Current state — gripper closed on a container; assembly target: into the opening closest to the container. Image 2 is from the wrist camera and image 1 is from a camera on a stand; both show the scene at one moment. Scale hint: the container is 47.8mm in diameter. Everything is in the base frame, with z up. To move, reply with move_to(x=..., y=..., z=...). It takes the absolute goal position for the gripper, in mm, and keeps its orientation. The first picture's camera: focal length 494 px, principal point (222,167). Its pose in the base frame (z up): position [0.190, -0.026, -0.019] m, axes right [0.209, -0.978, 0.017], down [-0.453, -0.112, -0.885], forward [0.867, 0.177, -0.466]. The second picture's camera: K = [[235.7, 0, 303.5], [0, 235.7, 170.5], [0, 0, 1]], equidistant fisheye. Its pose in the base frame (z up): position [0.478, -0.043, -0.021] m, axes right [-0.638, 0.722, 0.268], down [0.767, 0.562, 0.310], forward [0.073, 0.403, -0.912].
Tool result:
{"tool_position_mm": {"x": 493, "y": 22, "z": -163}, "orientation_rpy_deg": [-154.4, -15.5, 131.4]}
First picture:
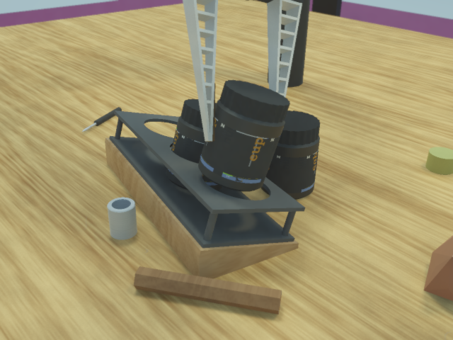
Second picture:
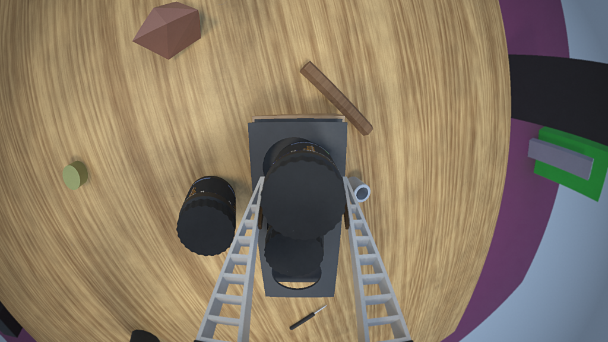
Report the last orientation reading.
[-154.4, -15.5, 131.4]
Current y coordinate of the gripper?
22 mm
